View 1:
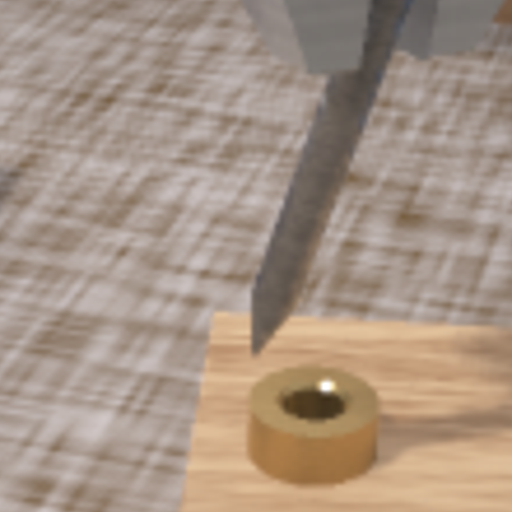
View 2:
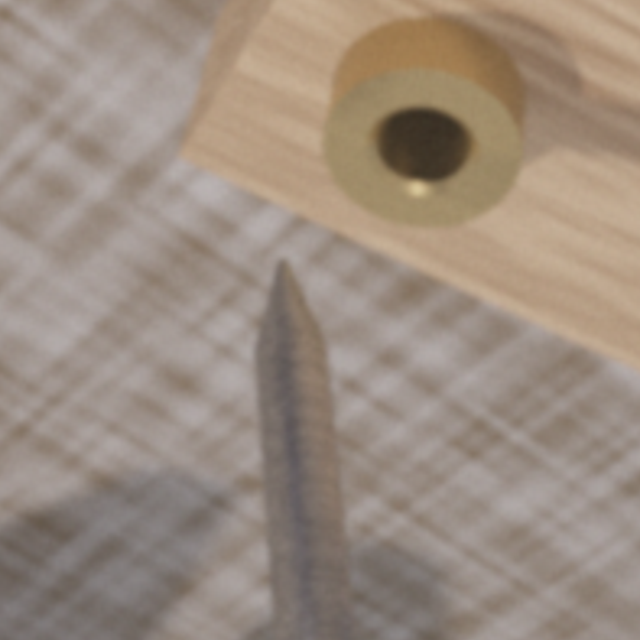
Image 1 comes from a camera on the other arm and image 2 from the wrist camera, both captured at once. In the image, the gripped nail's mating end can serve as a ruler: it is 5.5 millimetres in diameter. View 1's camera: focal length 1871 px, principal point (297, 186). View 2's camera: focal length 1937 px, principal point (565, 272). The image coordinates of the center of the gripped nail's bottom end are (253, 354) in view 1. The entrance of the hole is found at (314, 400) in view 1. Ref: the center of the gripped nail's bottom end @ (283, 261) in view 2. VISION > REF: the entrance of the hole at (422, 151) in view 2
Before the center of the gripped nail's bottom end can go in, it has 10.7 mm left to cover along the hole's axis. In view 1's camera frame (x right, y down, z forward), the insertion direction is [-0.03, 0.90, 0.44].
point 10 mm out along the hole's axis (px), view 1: (317, 329)
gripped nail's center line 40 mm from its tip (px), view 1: (359, 66)
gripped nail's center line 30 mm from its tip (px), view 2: (312, 610)
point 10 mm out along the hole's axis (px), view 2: (412, 230)
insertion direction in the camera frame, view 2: [0.02, -0.66, 0.75]
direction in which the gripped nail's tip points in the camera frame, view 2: [-0.15, -0.80, 0.58]
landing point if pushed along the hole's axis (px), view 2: (300, 175)
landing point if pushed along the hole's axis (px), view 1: (251, 431)
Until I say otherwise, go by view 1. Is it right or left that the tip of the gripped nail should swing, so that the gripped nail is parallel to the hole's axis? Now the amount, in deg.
right, 15 degrees
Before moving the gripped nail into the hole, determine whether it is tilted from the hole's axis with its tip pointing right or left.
left
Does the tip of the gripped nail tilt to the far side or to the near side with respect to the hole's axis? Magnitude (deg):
far side, 6 degrees
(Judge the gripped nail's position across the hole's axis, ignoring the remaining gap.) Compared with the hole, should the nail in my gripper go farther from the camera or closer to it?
It should go farther from the camera.
